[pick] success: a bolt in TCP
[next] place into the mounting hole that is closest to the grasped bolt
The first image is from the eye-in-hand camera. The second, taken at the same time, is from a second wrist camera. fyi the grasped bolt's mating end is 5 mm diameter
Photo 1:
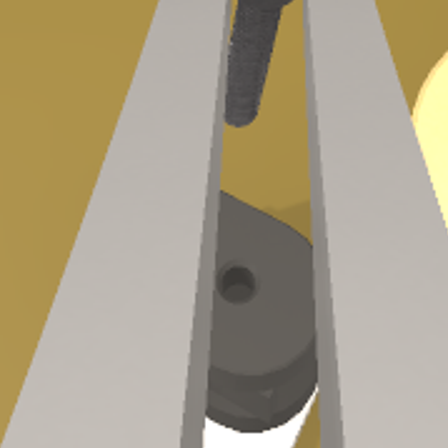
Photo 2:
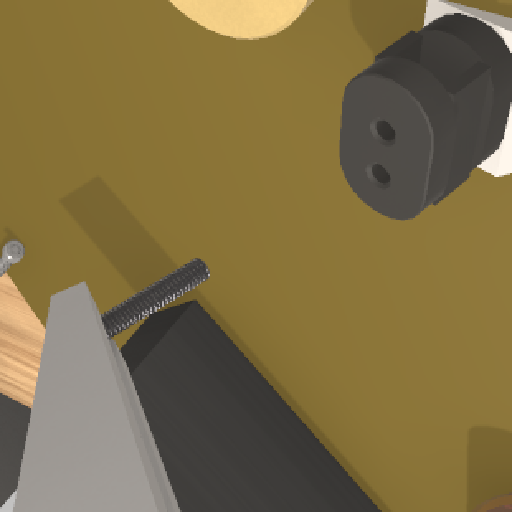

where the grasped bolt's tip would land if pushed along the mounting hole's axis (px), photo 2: [385, 130]
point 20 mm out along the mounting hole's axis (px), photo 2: [319, 180]
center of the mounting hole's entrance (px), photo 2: [383, 132]
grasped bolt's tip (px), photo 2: [202, 268]
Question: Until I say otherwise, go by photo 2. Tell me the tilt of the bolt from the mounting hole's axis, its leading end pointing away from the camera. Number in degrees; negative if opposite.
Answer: 4
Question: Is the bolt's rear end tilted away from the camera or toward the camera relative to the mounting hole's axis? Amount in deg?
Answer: 4° toward
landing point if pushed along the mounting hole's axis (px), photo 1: [241, 286]
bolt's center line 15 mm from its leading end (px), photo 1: [251, 45]
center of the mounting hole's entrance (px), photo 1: [238, 281]
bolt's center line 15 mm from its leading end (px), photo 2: [143, 304]
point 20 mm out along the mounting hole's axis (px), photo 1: [236, 225]
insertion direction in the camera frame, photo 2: [0.77, -0.54, 0.35]
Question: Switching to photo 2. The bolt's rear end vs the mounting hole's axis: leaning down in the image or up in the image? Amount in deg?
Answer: 5° up
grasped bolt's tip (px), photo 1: [237, 109]
